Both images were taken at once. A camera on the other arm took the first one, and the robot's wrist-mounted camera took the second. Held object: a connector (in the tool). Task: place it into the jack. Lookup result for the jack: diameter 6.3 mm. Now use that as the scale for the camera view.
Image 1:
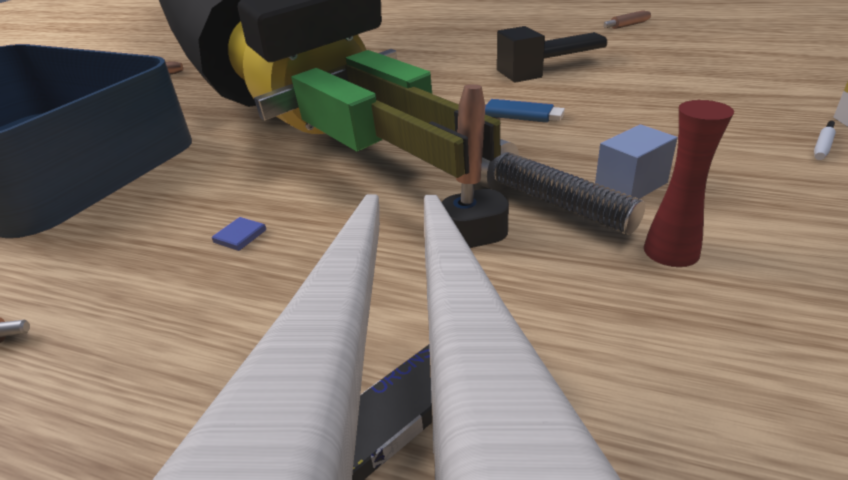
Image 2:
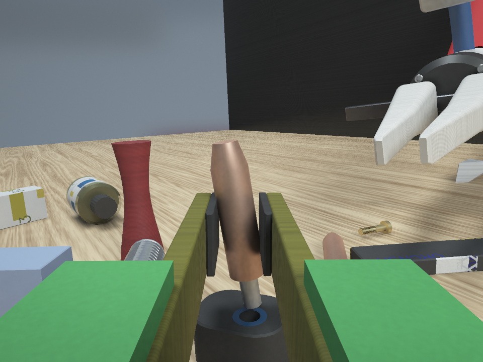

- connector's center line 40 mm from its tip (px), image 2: [230, 176]
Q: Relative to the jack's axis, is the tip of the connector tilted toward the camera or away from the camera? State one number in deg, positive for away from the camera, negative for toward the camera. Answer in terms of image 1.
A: -5
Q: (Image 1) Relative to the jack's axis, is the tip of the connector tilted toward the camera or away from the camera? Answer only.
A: toward
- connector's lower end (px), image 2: [252, 305]
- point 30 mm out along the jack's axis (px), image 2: [245, 217]
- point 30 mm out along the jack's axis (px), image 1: [462, 139]
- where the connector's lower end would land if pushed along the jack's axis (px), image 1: [467, 205]
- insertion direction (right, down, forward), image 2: [0.04, 0.98, 0.19]
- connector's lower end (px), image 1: [467, 202]
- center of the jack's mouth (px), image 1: [464, 202]
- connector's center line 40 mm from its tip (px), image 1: [471, 111]
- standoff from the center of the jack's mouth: 1.6 mm
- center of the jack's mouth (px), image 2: [249, 316]
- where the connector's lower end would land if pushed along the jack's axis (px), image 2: [253, 310]
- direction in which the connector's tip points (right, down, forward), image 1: [-0.01, 0.86, 0.51]
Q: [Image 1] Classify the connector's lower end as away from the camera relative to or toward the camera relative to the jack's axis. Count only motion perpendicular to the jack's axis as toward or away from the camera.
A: toward
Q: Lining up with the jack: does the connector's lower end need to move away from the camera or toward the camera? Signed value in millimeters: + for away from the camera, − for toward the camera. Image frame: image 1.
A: +2.7
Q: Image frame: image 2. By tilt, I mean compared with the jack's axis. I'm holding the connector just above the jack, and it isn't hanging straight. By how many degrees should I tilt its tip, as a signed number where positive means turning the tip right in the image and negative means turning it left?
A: -7°
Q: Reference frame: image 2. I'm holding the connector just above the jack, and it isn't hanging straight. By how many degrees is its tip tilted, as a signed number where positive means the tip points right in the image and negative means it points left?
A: 7°
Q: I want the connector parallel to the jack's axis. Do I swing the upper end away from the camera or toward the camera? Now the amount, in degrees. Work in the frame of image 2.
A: away, 1°
